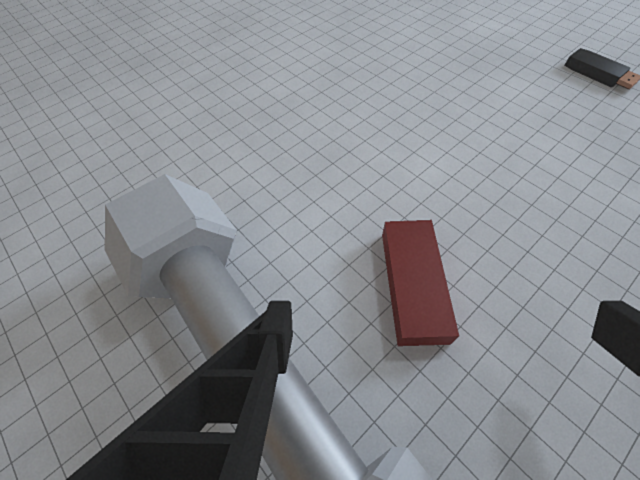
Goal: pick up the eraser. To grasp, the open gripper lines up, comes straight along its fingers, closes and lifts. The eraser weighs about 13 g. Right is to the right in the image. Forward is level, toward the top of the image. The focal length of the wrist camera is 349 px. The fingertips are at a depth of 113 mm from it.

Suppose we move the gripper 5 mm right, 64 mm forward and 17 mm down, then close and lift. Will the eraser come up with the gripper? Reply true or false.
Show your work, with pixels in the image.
Open fingertips: [312, 199] and [524, 197]
Their height above the table: 23 mm
Way in: clear.
Between the pads: nothing. They close 8 mm to the side of it.
Answer: false

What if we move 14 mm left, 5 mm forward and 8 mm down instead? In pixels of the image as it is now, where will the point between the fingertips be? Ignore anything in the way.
[391, 312]

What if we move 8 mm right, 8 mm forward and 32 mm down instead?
[436, 327]

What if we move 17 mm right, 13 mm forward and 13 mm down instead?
[471, 296]

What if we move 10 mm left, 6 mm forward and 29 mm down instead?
[394, 328]
